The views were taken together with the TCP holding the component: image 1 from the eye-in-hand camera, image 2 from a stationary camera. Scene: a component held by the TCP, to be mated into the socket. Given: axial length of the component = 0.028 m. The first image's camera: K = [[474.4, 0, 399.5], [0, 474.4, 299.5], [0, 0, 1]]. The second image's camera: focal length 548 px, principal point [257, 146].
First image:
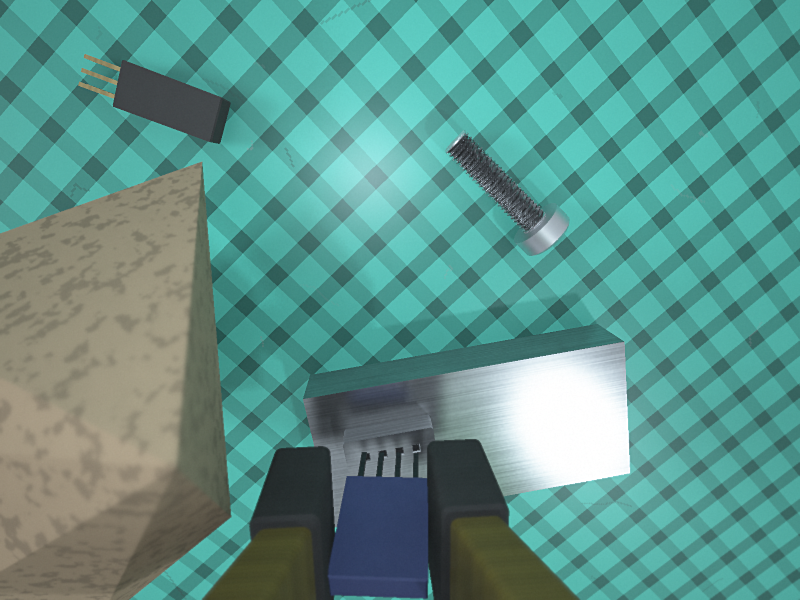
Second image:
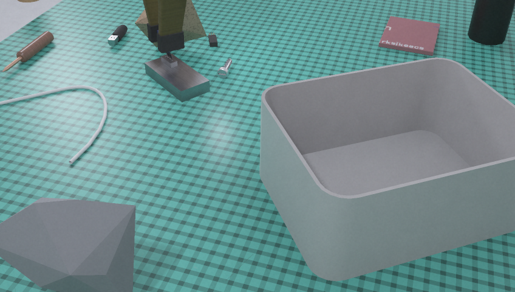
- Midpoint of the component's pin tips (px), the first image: [390, 454]
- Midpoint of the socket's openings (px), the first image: [391, 452]
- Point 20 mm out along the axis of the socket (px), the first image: [396, 521]
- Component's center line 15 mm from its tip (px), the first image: [384, 516]
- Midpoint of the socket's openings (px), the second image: [169, 58]
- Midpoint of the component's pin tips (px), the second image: [169, 56]
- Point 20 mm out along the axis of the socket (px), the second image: [167, 40]
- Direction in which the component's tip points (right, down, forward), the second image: [0.20, 0.78, 0.59]
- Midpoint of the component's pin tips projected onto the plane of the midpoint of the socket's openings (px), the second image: [169, 58]
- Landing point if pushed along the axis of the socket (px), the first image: [389, 449]
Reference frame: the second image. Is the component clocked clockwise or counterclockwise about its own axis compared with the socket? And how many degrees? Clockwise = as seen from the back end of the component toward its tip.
8.4 degrees clockwise
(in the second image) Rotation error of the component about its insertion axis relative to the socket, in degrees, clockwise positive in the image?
+8.4
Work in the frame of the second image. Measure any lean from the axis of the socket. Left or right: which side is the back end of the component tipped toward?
Left
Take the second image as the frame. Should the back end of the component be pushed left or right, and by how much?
Right, 11.8°
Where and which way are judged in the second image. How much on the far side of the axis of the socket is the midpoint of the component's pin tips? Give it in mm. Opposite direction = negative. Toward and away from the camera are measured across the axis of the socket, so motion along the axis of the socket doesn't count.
+1
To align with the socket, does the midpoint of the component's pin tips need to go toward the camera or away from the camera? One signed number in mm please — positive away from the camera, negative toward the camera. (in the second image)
-1
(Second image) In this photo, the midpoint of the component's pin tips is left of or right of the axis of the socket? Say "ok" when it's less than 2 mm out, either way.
ok
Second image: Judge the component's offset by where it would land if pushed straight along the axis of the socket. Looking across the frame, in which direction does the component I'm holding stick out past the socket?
To the right.
